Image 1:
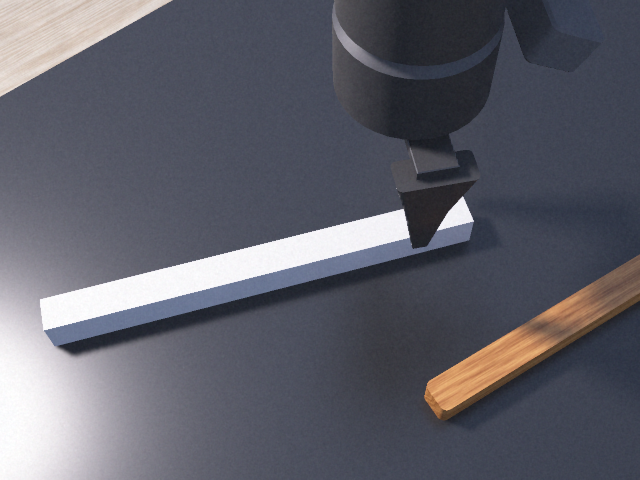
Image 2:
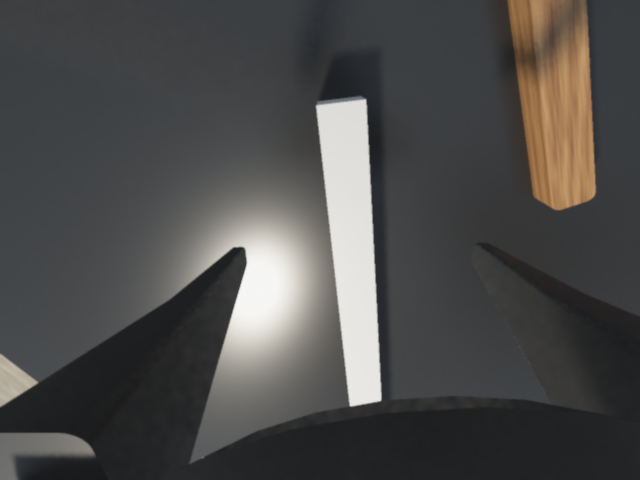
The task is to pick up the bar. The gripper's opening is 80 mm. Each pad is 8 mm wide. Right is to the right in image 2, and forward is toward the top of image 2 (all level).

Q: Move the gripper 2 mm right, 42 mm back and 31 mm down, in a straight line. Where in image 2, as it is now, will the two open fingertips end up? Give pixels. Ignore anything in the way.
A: (272, 297) and (434, 295)

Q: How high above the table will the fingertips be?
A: 38 mm

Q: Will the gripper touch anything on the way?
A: No.

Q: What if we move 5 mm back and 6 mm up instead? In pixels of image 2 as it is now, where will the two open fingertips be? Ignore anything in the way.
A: (244, 276) and (476, 273)

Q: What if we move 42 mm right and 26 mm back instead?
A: (359, 314) and (568, 312)

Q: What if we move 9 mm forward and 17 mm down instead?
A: (253, 213) and (460, 209)

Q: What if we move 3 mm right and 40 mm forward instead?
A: (244, 139) and (512, 132)

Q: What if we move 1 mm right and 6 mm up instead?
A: (246, 263) and (483, 259)

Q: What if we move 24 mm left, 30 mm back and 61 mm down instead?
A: (232, 248) and (374, 246)

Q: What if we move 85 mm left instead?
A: (14, 253) and (232, 249)

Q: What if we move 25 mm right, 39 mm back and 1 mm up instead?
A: (315, 342) and (516, 340)
